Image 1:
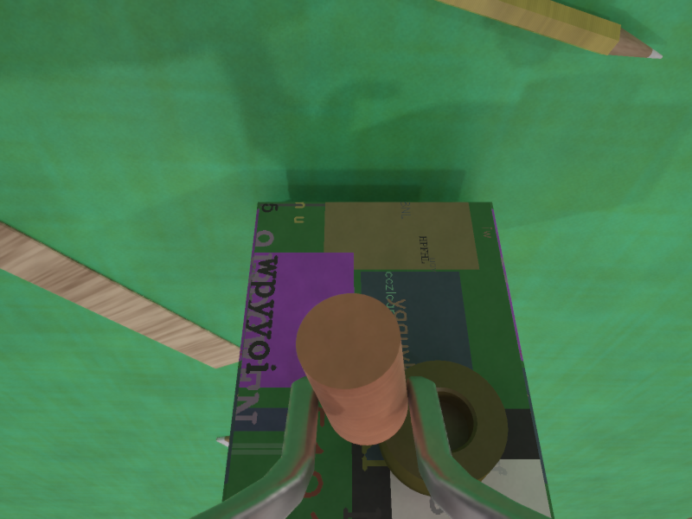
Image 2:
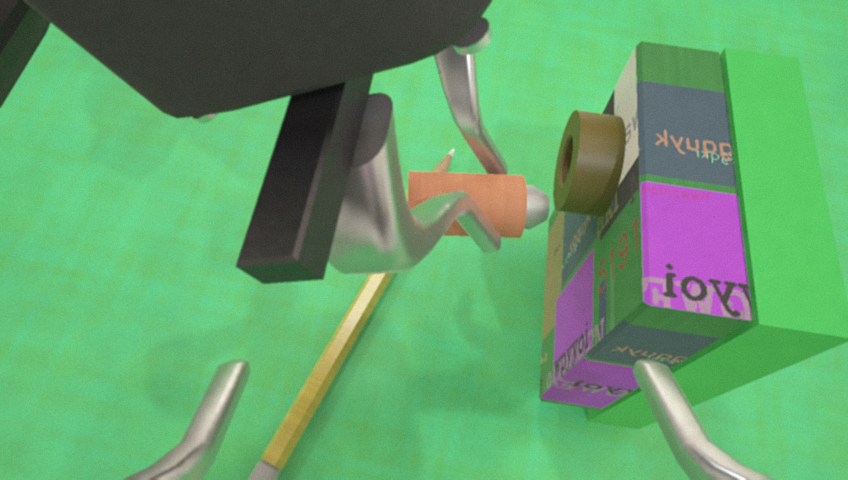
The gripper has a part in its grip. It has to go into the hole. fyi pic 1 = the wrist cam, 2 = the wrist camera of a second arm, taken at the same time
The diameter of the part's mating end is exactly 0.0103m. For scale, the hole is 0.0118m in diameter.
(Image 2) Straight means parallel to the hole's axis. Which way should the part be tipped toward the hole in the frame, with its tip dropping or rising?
dropping
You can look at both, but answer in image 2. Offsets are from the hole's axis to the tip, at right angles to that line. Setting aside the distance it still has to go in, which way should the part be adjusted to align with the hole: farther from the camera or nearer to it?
Farther
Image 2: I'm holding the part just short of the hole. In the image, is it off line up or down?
down
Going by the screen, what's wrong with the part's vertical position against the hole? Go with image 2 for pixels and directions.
It's low
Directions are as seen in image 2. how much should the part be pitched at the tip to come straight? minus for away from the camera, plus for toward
+4°
